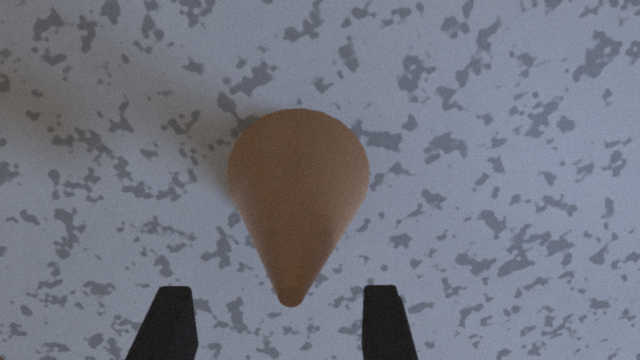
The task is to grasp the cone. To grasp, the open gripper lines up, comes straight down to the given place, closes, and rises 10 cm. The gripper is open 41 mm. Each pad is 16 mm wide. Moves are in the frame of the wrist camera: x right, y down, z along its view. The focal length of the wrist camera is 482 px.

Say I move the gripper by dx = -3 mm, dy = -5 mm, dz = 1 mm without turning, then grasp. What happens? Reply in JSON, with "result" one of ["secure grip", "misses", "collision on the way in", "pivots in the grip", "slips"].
{"result": "secure grip"}

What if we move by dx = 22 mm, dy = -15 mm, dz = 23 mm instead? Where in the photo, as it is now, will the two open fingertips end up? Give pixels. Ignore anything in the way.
(291, 244) and (431, 243)

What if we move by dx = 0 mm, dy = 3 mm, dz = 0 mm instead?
(195, 328) and (362, 327)

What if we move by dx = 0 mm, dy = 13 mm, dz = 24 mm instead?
(216, 337) and (355, 336)

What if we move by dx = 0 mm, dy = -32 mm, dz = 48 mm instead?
(231, 183) and (350, 183)

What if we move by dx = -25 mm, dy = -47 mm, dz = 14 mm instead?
(116, 131) and (265, 130)
